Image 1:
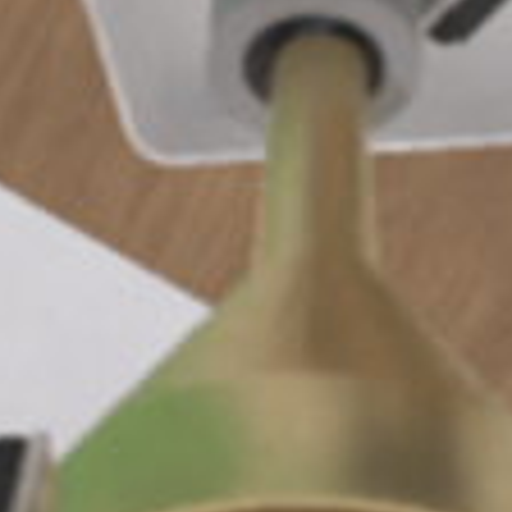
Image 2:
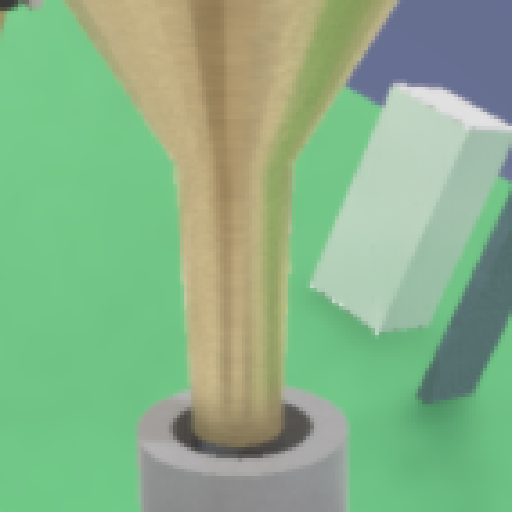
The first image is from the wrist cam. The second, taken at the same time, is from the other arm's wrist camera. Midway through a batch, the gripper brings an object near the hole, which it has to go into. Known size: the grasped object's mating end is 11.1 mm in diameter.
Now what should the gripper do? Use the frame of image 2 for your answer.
It's lined up and straight, so slide it straight in.
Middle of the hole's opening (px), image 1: [313, 68]
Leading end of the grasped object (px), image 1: [319, 69]
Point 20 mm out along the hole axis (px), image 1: [310, 223]
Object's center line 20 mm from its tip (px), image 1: [316, 223]
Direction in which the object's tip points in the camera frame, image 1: [0.01, -0.72, 0.69]
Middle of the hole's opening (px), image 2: [242, 426]
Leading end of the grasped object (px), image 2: [237, 426]
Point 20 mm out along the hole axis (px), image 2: [238, 235]
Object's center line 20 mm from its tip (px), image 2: [235, 234]
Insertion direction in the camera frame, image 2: [0.02, 0.93, 0.37]
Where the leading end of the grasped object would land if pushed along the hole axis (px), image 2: [237, 428]
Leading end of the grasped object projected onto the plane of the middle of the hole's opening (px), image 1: [319, 67]
